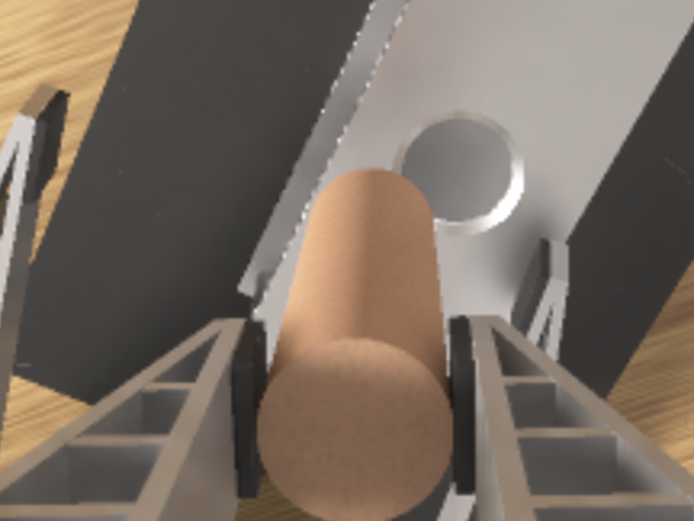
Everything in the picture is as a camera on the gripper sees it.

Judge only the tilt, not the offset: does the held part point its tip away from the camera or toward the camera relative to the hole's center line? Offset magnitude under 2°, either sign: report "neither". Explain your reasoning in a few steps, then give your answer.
If it were straight, the held part would be seen about 23° from end-on
It's seen about 13° from end-on
Its rear end leans 23 - 13 = 10° toward the camera, so its tip points away from the camera
Answer: Away

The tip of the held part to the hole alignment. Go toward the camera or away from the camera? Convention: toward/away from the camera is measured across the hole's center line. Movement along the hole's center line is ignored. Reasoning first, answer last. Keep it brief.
Tip at (371, 230), hole at (458, 175)
Gap along the axis ≈ 40.8 mm
Pushed straight in, it lands at (369, 152)
Its miss has a component of 32.2 px toward the camera
Scale that way ≈ 4.64 px/mm
Offset = 32.2 / 4.64 = 6.9 mm
Answer: Away
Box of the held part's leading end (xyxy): [309, 168, 433, 290]
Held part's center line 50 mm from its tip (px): (365, 305)
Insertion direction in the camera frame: [-0.04, -0.47, 0.88]
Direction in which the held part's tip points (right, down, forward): [-0.01, -0.31, 0.95]
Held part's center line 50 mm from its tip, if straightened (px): (375, 359)
